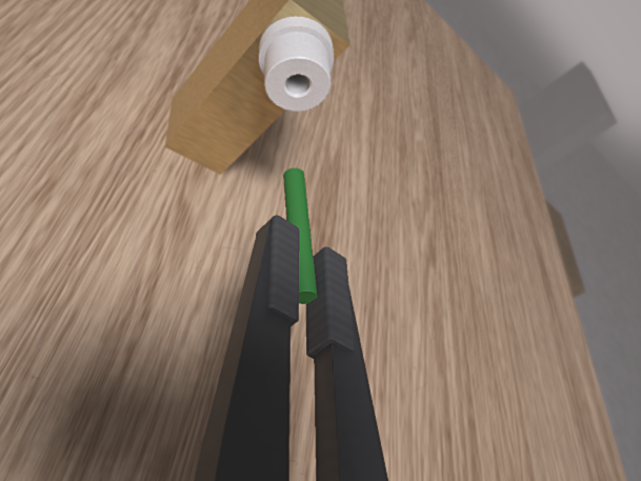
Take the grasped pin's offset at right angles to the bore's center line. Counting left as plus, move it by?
-2.6 mm

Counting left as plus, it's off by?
2.6 mm

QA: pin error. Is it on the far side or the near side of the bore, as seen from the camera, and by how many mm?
Near side, 1.1 mm

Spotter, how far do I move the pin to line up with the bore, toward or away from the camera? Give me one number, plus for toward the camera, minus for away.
-1.1 mm

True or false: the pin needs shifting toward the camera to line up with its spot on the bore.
False

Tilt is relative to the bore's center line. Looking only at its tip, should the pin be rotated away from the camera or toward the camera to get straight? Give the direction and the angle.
Away from the camera, 1.6°

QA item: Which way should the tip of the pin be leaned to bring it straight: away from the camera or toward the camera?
The tip should be leaned 1.6° away from the camera.

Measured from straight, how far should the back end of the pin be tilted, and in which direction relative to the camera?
1.6°, toward the camera

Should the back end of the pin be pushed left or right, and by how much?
Left, 1.9°

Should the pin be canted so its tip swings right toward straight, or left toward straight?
Right
